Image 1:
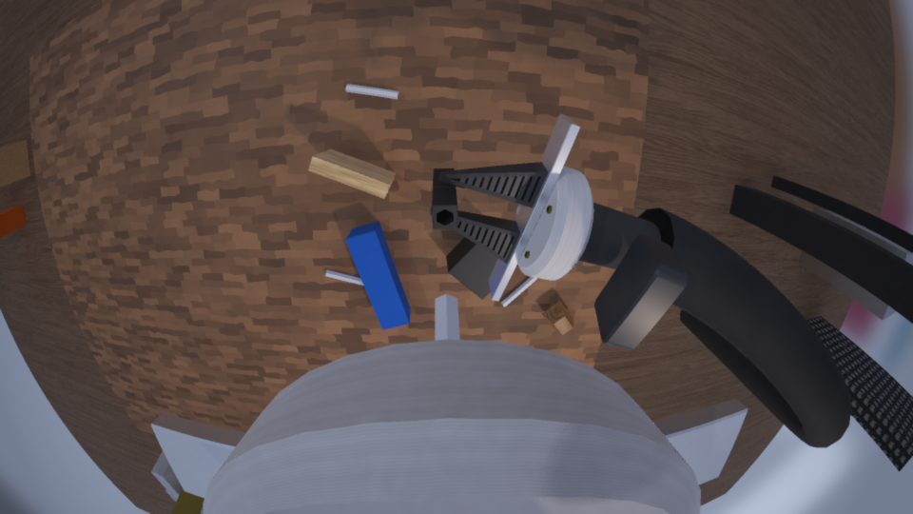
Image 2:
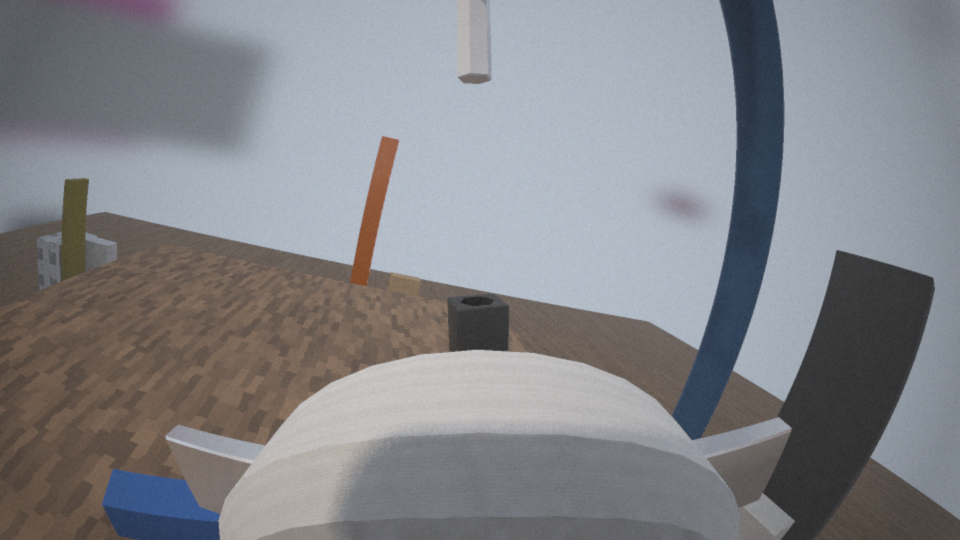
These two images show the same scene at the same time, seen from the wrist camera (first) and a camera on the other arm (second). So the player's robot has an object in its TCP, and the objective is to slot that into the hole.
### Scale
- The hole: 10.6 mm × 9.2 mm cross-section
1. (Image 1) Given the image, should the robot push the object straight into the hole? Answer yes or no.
Yes. It's lined up and straight, so slide it straight in.
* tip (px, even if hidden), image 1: (446, 302)
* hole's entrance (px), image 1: (444, 217)
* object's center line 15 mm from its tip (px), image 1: (447, 331)
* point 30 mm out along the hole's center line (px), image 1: (445, 250)
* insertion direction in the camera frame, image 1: [-0.03, -0.62, 0.78]
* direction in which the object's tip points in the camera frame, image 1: [-0.03, -0.62, 0.78]
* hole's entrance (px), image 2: (477, 301)
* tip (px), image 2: (474, 79)
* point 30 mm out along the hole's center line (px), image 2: (475, 196)
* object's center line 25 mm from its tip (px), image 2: (473, 5)
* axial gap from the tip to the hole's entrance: 64.0 mm
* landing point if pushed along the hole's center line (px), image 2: (477, 300)
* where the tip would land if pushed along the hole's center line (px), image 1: (444, 217)
